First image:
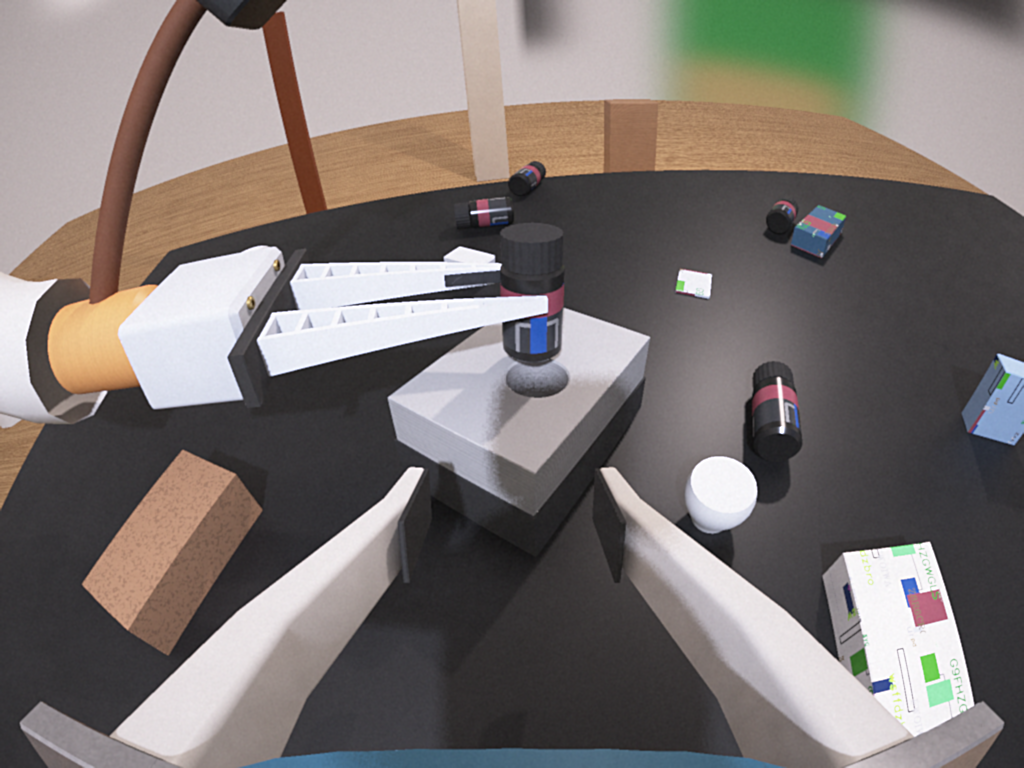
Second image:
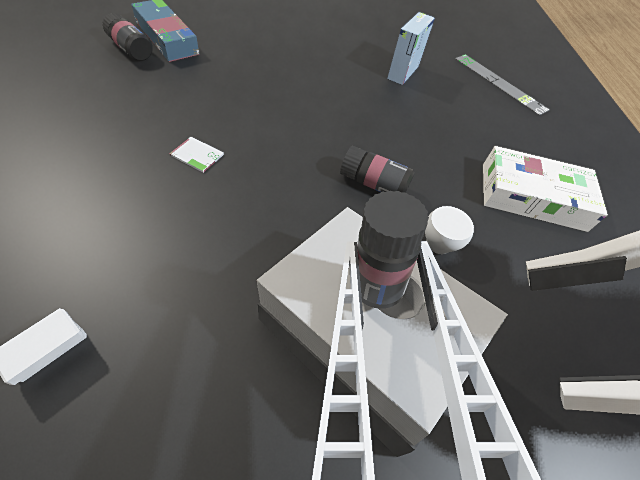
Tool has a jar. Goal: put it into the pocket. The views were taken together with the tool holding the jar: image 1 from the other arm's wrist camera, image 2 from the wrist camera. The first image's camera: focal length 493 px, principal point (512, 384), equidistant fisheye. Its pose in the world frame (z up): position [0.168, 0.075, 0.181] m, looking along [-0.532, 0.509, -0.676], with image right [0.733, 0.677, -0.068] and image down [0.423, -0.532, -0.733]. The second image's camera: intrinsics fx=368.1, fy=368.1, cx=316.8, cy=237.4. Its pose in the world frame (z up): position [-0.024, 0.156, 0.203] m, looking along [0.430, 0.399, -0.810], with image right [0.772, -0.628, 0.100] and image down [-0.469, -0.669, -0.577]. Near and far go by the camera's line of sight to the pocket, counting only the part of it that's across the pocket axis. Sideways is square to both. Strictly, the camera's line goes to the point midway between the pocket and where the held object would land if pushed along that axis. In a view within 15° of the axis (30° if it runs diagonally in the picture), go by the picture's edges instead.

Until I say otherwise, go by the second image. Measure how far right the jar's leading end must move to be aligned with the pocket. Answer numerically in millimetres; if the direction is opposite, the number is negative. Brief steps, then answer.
Leading end at (377, 287), pocket at (397, 293)
Gap along the axis ≈ 6.0 mm
Pushed straight in, it lands at (375, 293)
Its miss has a component of 20.6 px left
Scale that way ≈ 2.15 px/mm
Offset = 20.6 / 2.15 = 9.6 mm
Final answer: 9.6
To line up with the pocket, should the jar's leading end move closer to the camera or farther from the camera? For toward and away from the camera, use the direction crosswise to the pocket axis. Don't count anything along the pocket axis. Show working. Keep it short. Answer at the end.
The second image: leading end at (377, 287), pocket at (397, 293)
The first image: leading end at (532, 349), pocket at (537, 376)
Let g be the gap along the axis, d the offset away from the second image's camera, and s the offset to the right in the second image
s ≈ -9.6 mm
In the second image it looks -0.8 mm out along the axis: 0.55 g + 0.84 d + 0.04 s = -0.8
In the first image it looks 11.1 mm out along the axis: 0.79 g - 0.14 d - 0.6 s = 11.1
Solving: g = 6.0 mm, d = -4.4 mm
Final answer: Farther
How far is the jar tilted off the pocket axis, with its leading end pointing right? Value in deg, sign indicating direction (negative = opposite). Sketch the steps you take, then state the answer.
Leading end at (377, 287)
50 mm back along its center line: (395, 213)
If it were straight, that would be at (401, 214)
The difference has a component of 5.0 px left
At about 2.85 px/mm, that's 5.0 / 2.85 = 1.8 mm
Its back end leans asin(1.8 / 50) = 2° that way, so its leading end points right
Final answer: 2
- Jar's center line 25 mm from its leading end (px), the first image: (532, 294)
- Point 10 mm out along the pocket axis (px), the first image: (537, 356)
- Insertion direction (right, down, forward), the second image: [-0.04, 0.63, 0.78]
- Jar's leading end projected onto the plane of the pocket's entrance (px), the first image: (532, 361)
